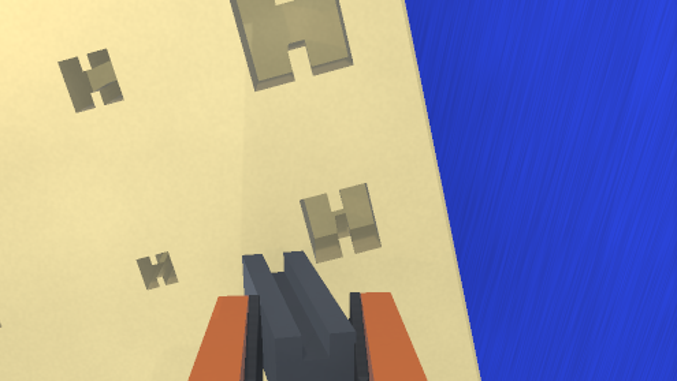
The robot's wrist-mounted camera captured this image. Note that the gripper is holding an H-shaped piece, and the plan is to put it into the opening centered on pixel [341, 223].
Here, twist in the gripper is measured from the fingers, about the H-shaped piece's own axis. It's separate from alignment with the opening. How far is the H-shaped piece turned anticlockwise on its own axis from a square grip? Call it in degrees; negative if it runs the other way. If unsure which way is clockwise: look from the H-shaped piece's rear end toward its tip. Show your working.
Across its tip, its midline runs from [243, 284] to [304, 280]
Square in the fingers, that would run from [243, 284] to [304, 280]
So it's rolled about 0°
Final answer: 0
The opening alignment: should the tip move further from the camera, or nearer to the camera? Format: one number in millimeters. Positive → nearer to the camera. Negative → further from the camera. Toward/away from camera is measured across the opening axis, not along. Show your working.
Tip at [274, 282], opening at [341, 223]
Gap along the axis ≈ 6.3 mm
Pushed straight in, it lands at [274, 270]
Its miss has a component of 43.6 px further from the camera
Scale that way ≈ 5.45 px/mm
Offset = 43.6 / 5.45 = 8.0 mm
Final answer: 8.0
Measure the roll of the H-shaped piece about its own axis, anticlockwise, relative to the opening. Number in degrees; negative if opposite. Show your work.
Across its tip, its midline runs from [243, 284] to [304, 280]
Matched to the opening, that would run from [244, 291] to [303, 273]
So it's rolled about 13° clockwise
Final answer: -13
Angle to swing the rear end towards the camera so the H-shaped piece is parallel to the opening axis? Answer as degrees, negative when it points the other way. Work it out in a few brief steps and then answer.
Tip at [274, 282]
30 mm back along its center line: [304, 346]
If it were straight, that would be at [269, 353]
The difference has a component of 4.6 px nearer to the camera
At about 6.57 px/mm, that's 4.6 / 6.57 = 0.7 mm
Its rear end leans asin(0.7 / 30) = 1° that way, so its tip points further from the camera
Final answer: -1
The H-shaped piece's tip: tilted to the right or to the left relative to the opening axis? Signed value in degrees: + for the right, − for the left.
-9
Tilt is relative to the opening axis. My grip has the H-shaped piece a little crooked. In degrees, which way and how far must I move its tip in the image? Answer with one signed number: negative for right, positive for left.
-9°
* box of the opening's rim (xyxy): [301, 184, 380, 261]
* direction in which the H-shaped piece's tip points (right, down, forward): [-0.18, -0.36, 0.92]
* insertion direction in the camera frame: [-0.02, -0.39, 0.92]
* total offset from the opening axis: 14.5 mm
